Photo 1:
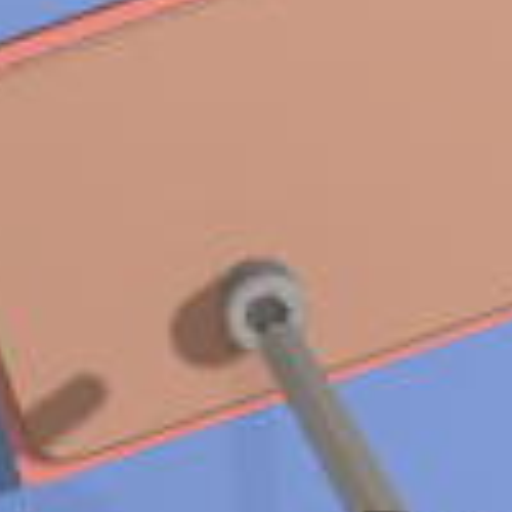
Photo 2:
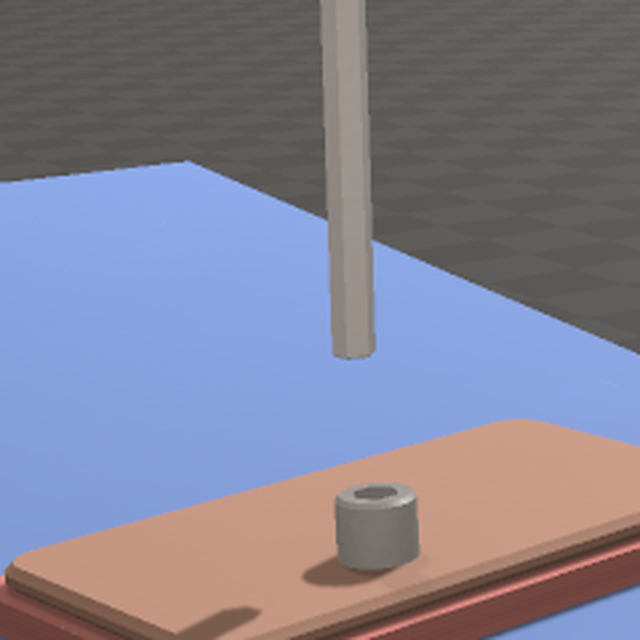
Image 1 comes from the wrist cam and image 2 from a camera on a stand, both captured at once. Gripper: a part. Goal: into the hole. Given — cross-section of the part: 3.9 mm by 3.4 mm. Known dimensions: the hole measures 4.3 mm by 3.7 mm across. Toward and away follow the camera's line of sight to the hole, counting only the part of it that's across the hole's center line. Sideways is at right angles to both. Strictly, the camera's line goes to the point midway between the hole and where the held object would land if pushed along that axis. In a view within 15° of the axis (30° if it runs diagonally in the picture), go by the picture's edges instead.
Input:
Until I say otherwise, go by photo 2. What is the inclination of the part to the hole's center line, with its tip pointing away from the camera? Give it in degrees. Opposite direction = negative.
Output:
-1
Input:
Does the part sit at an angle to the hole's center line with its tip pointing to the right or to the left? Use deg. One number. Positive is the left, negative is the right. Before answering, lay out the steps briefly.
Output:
Tip at [354, 355]
30 mm back along its center line: [343, 16]
If it were straight, that would be at [335, 17]
The difference has a component of 8.2 px to the right
At about 11.56 px/mm, that's 8.2 / 11.56 = 0.7 mm
Its tail end leans asin(0.7 / 30) = 1° that way, so its tip points to the left
So: 1
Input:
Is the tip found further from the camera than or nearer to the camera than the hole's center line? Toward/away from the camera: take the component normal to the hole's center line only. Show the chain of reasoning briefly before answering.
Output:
Photo 2: tip at [354, 355], hole at [375, 493]
Photo 1: tip at [279, 342], hole at [267, 316]
Let g be the gap along the axis, d the offset away from photo 2's camera, and s the offset to the right in photo 2
s ≈ -1.2 mm
In photo 2 it looks 12.1 mm out along the axis: 0.96 g + 0.29 d = 12.1
In photo 1 it looks 2.3 mm out along the axis: 0.33 g - 0.7 d + 0.63 s = 2.3
Solving: g = 12.2 mm, d = 1.4 mm
So: Further
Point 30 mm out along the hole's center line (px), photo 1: [322, 436]
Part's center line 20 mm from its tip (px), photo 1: [325, 423]
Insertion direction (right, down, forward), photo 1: [0.03, -0.28, 0.96]
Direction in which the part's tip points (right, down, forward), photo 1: [0.00, -0.27, 0.96]
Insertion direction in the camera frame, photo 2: [0.04, 0.99, 0.11]
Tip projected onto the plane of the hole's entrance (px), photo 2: [361, 489]
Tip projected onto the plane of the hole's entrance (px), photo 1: [259, 298]
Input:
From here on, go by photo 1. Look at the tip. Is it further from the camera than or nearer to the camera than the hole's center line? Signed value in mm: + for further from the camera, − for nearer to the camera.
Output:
-1.8
